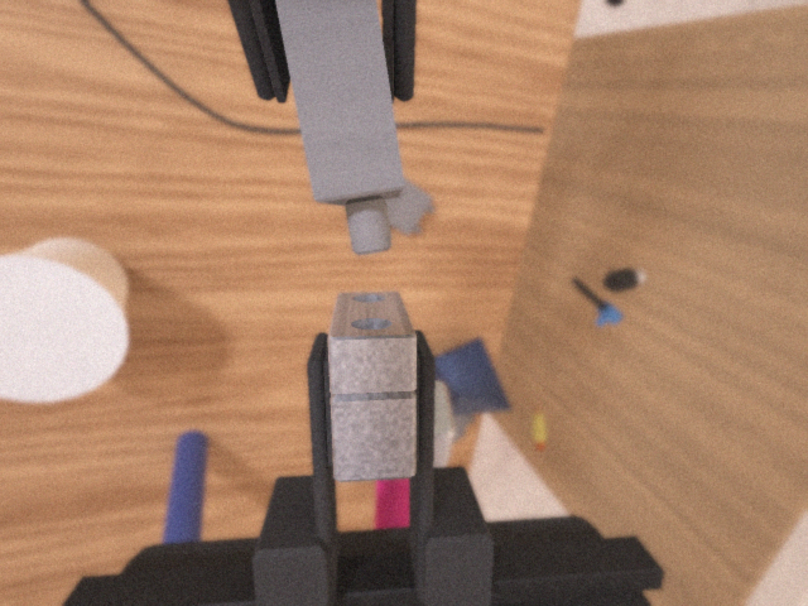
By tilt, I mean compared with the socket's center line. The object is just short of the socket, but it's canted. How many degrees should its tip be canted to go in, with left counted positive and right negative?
+9°
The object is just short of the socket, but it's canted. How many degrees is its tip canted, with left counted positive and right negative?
-9°
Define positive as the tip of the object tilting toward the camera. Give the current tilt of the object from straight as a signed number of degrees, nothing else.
3
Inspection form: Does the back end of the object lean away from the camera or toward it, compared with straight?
The back end leans 3° away from the camera.
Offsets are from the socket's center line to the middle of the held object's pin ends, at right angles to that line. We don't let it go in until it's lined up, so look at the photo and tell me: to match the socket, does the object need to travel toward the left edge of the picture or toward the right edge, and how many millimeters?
Toward the left edge, 1.1 mm
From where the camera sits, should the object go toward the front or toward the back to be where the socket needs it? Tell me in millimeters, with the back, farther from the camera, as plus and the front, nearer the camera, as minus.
+3.6 mm
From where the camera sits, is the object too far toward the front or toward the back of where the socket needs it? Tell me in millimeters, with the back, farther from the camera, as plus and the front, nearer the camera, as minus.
-3.6 mm
